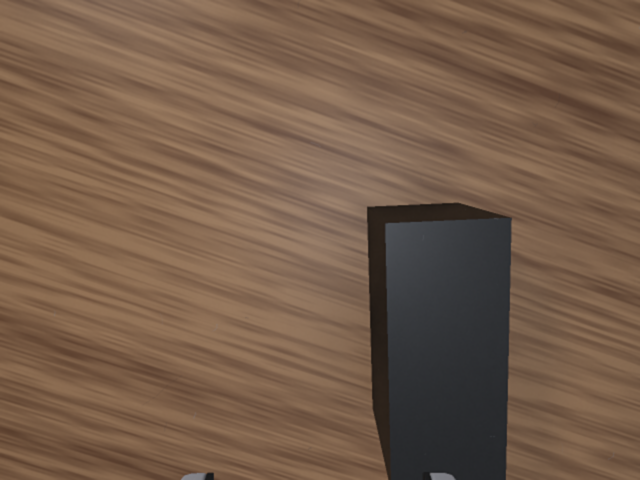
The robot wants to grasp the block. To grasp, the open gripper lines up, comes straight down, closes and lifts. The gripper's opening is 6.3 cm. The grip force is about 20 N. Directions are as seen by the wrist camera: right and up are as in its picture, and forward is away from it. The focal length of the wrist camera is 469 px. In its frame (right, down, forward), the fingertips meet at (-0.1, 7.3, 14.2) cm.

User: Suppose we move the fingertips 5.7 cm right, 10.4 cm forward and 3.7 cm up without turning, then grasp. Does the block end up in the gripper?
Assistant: Yes.

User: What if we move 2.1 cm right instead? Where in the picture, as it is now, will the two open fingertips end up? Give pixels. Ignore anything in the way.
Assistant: (282, 479) and (489, 479)
